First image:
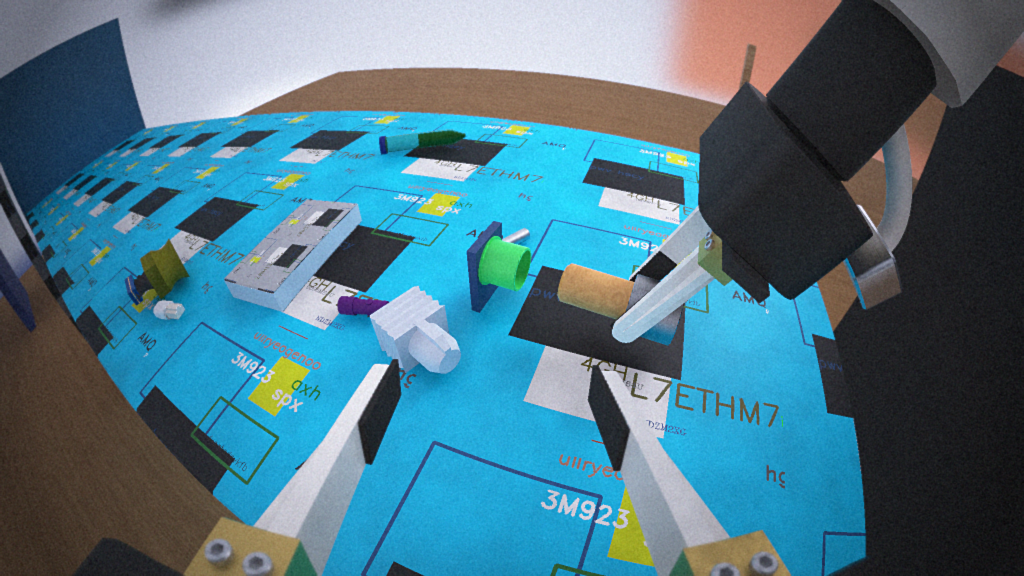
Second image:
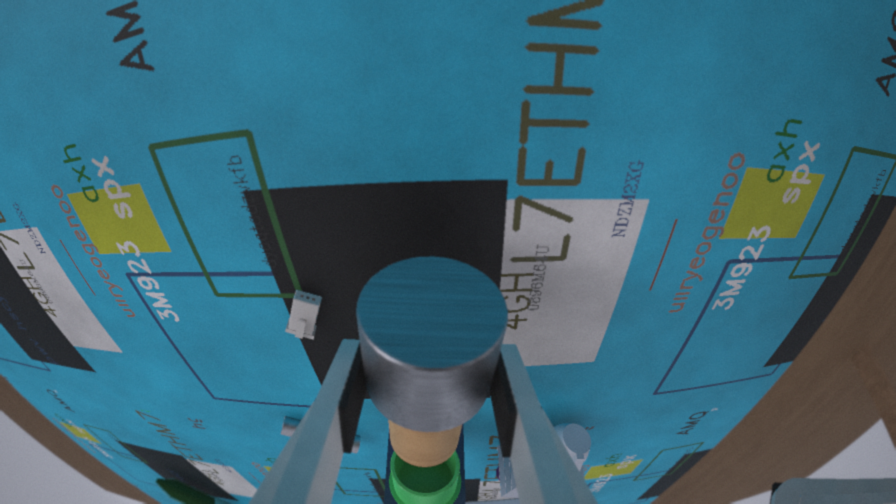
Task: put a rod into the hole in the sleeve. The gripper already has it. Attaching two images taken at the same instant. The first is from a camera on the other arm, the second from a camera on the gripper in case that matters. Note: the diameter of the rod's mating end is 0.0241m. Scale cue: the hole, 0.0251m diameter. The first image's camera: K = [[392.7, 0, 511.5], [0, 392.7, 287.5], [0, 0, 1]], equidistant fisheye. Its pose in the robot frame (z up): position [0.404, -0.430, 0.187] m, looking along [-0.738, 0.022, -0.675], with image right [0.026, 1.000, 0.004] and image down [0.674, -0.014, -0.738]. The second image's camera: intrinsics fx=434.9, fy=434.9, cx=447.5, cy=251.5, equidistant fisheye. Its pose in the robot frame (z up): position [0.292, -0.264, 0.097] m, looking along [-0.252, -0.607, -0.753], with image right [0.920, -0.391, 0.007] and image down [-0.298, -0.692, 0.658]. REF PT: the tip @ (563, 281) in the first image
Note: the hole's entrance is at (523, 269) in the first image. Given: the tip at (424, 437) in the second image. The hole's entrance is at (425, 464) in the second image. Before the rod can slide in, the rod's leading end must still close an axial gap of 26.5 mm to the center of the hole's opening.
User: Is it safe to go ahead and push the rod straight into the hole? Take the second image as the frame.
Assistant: Yes. It's lined up and straight, so push it straight in.

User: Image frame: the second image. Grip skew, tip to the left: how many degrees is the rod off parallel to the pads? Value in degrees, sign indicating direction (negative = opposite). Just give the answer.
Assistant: 1
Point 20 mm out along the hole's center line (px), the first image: (553, 278)
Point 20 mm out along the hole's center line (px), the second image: (425, 445)
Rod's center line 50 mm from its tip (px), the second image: (429, 360)
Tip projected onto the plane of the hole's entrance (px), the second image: (424, 463)
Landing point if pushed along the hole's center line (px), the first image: (523, 269)
